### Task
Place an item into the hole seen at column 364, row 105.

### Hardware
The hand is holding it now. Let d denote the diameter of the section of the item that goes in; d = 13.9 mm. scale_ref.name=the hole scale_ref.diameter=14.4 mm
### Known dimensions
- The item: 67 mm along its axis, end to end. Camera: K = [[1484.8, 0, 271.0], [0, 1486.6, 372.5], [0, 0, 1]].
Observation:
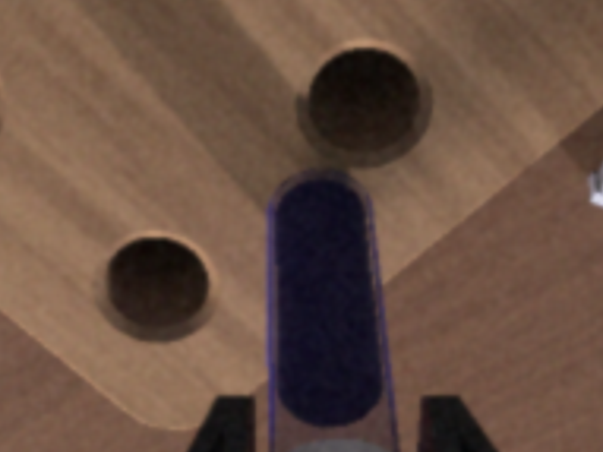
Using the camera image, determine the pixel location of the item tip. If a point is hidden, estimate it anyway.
(319, 211)
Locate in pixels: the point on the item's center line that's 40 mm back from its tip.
(331, 404)
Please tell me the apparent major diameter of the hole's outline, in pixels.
114 px
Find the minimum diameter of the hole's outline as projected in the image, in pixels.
105 px
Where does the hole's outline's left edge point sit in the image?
(308, 111)
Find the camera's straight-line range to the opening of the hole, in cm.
19.2 cm
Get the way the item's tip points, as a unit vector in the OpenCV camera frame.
[0.00, -0.61, 0.79]
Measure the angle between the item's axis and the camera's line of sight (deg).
31.7°
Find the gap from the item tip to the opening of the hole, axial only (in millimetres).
2.3 mm
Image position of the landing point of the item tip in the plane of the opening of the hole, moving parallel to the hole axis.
(319, 203)
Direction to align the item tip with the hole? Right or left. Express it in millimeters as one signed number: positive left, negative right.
-7.0
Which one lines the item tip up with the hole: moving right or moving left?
right
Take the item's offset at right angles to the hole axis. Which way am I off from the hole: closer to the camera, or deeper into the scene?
Deeper into the scene.
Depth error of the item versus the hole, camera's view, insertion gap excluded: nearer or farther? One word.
farther
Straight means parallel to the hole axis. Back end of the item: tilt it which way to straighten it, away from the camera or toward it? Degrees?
Toward the camera, 5.1°
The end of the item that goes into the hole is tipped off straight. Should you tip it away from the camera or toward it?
away
